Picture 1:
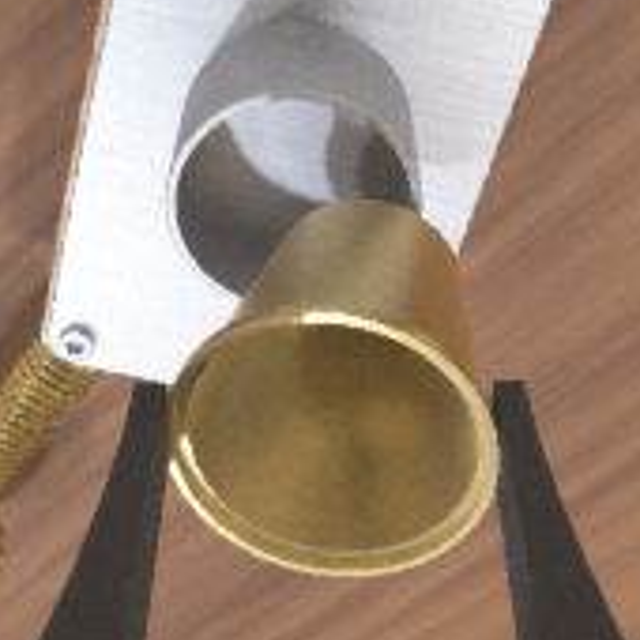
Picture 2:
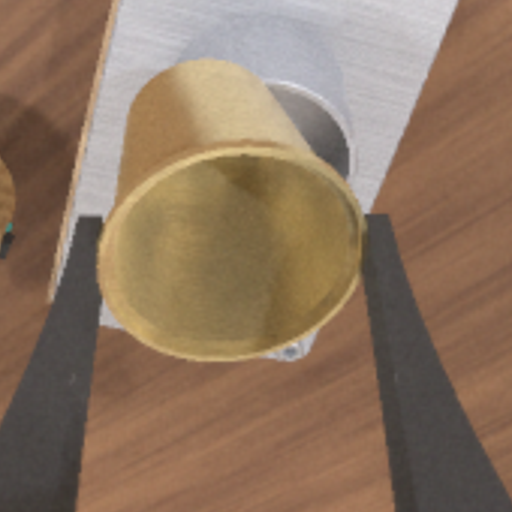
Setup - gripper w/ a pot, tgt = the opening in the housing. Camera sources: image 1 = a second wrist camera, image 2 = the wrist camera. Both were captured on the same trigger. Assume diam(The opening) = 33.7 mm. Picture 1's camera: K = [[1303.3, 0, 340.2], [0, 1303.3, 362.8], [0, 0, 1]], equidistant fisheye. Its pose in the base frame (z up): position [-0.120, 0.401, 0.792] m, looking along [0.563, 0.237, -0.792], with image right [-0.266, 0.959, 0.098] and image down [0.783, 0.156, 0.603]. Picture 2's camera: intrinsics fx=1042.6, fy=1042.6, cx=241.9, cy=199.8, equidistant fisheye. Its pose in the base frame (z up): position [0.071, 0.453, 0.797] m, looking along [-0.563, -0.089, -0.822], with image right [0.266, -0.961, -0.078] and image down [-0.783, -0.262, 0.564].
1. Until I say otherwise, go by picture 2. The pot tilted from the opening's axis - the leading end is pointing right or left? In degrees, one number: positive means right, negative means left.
-8
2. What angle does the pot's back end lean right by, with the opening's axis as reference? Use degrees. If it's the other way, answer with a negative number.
8
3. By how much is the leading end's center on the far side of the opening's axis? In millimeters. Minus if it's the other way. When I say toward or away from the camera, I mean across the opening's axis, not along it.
-10.5
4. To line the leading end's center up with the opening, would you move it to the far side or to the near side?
Far side
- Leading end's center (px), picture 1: (367, 283)
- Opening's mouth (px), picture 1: (293, 208)
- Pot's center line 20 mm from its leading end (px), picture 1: (349, 364)
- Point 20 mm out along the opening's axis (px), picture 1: (290, 284)
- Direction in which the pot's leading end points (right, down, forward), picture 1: [0.14, -0.58, 0.80]
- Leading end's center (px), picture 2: (202, 126)
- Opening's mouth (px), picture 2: (259, 165)
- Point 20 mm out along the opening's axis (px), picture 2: (262, 231)
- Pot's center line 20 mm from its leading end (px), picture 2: (217, 190)
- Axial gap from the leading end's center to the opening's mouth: 3.1 mm
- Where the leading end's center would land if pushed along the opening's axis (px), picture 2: (202, 117)
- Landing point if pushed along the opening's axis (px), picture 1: (366, 271)
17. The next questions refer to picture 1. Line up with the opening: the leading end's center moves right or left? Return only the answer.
Left
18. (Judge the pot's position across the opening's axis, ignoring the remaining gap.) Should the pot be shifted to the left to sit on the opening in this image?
Yes
